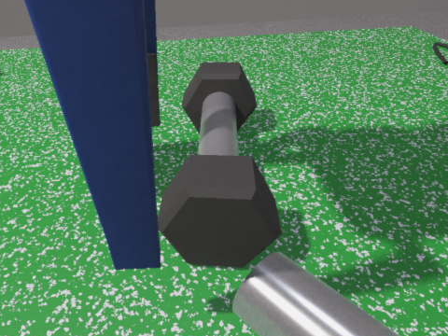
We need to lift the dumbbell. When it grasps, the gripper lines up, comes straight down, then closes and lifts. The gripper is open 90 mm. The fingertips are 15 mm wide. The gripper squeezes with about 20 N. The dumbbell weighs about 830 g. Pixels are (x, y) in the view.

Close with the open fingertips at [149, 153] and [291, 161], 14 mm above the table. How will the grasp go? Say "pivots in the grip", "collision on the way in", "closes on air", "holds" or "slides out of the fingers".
holds
